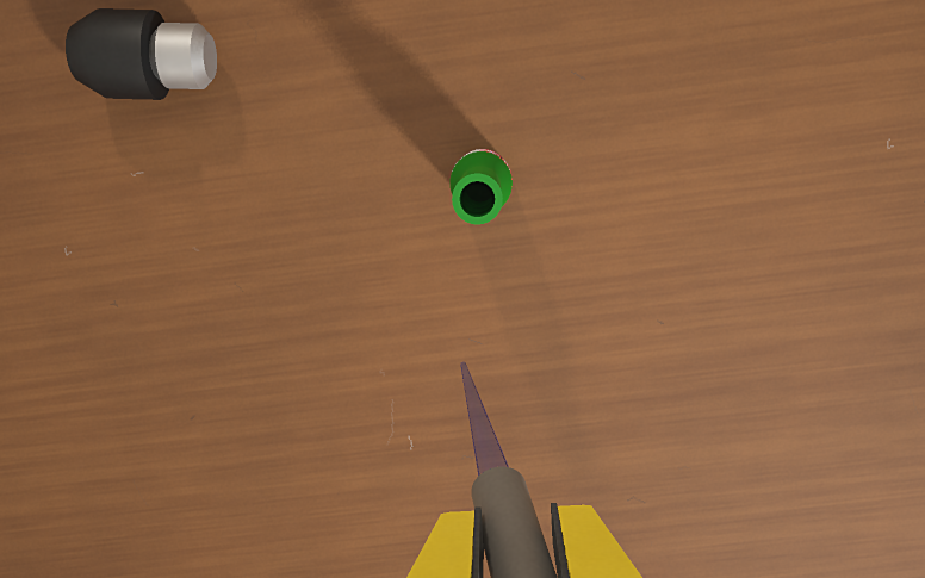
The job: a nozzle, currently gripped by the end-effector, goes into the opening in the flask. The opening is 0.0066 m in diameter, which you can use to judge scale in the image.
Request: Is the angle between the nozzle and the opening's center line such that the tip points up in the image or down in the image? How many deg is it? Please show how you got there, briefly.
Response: Tip at [463, 364]
50 mm back along its center line: [513, 540]
If it were straight, that would be at [450, 462]
The difference has a component of 83.7 px down in the image
At about 7.05 px/mm, that's 83.7 / 7.05 = 11.9 mm
Its back end leans asin(11.9 / 50) = 14° that way, so its tip points up in the image
=> Up, 14°
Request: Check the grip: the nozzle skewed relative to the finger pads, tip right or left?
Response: Left
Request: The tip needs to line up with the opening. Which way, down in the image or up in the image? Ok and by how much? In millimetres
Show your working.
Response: Tip at [463, 364], opening at [477, 199]
Gap along the axis ≈ 7.3 mm
Pushed straight in, it lands at [464, 354]
Its miss has a component of 155.3 px down in the image
Scale that way ≈ 5.21 px/mm
Offset = 155.3 / 5.21 = 29.8 mm
=> Up, 29.8 mm
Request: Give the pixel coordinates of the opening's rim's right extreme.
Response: [495, 199]
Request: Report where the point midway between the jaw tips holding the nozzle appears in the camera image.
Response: [516, 525]
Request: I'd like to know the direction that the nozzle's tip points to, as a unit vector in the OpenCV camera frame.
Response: [-0.14, -0.44, 0.89]
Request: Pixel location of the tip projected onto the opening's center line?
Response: [476, 202]
